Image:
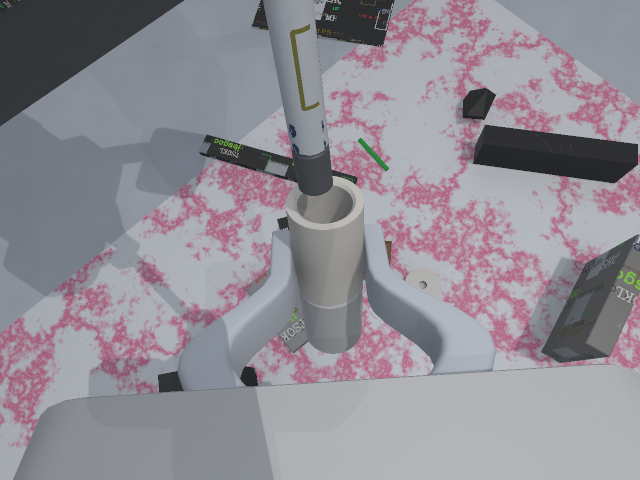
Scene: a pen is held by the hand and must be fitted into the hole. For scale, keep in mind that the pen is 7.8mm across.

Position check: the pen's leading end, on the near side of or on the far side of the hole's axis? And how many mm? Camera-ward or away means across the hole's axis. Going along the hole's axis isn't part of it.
3.9 mm to the near side

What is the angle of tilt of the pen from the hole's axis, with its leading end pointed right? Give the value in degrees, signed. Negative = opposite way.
3

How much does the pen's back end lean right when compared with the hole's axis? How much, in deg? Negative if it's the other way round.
-3

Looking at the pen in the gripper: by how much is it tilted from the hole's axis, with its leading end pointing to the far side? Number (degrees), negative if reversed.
2

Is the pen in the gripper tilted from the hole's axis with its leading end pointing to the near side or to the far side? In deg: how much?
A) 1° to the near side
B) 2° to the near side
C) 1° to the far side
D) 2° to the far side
D
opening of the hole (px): (324,201)
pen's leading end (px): (316,186)
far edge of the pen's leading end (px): (315,177)
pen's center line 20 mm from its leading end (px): (304,110)
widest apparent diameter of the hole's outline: 56 px
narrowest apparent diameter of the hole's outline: 39 px
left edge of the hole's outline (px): (296,203)

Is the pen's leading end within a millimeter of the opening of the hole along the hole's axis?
no
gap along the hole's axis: 8.3 mm
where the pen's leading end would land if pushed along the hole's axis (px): (318,213)
